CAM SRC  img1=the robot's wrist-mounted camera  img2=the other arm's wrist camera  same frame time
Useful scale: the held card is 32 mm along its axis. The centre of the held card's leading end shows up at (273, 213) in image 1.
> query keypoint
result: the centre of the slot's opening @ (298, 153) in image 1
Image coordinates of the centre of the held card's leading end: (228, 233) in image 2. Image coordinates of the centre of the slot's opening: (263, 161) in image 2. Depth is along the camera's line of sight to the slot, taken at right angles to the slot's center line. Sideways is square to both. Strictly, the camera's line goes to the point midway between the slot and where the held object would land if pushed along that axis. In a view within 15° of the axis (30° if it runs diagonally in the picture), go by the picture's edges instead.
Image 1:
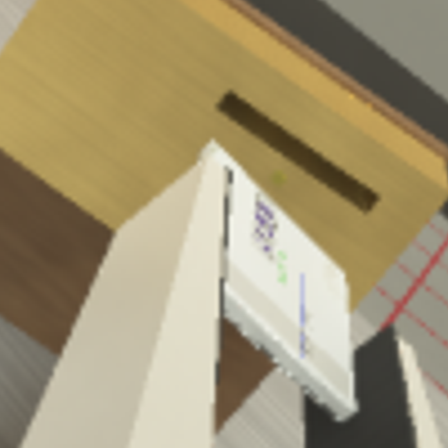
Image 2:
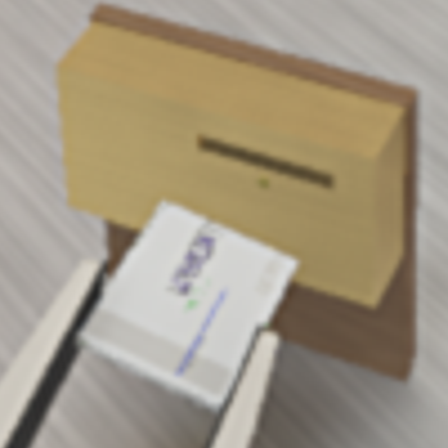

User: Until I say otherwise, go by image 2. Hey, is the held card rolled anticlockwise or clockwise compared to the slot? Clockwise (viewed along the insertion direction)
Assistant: Clockwise

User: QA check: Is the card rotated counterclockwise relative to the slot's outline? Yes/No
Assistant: No

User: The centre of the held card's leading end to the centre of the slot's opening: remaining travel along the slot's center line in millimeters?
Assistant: 14.1 mm

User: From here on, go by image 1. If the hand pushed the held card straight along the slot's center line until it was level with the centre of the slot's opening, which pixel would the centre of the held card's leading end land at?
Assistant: (279, 174)

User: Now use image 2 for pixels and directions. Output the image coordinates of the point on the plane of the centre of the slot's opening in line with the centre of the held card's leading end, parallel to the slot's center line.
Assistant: (263, 179)

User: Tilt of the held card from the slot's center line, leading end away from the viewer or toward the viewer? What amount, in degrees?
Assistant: Away, 1°

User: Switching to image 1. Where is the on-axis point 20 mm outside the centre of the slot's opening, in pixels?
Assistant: (292, 208)

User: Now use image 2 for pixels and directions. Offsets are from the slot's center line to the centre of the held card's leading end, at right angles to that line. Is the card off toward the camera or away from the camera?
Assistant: away from the camera

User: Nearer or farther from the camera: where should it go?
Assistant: nearer

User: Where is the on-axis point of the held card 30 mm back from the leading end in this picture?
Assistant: (152, 366)

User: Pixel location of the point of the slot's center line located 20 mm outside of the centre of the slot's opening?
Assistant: (213, 239)

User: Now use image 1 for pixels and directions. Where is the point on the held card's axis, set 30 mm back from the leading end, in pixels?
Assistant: (267, 333)

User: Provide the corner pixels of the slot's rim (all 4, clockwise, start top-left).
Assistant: (228, 89), (381, 196), (366, 214), (214, 107)
